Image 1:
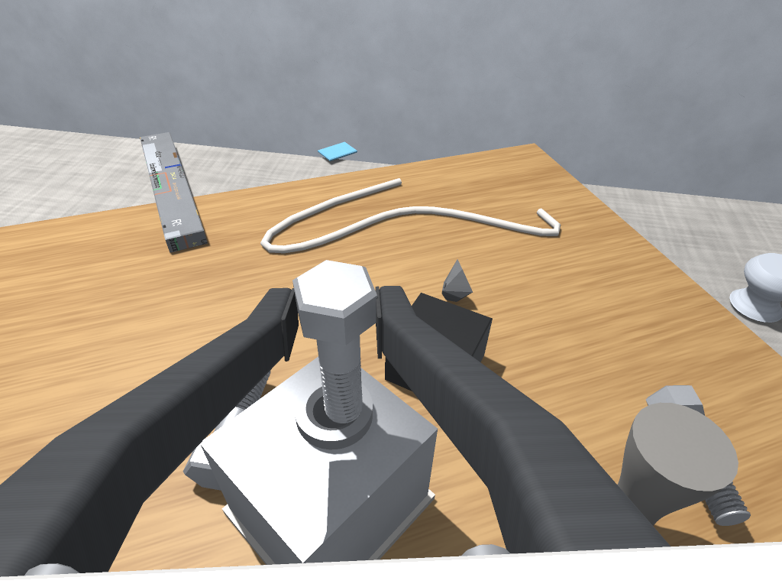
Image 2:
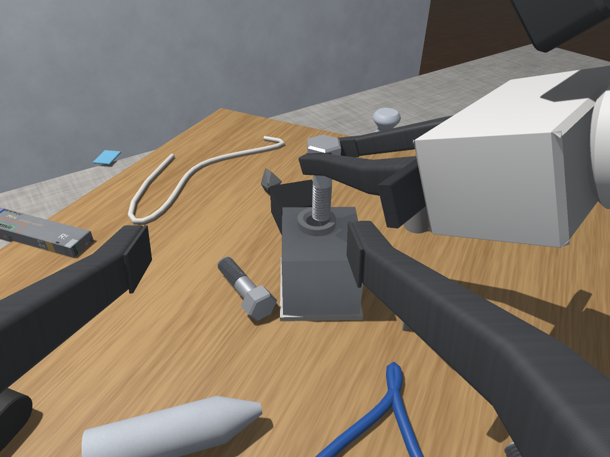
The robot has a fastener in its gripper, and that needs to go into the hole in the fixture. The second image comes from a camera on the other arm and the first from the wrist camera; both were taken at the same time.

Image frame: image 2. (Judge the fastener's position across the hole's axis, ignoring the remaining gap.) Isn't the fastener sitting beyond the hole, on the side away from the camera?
Yes
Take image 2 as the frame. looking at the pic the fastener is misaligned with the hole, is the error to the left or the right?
to the right
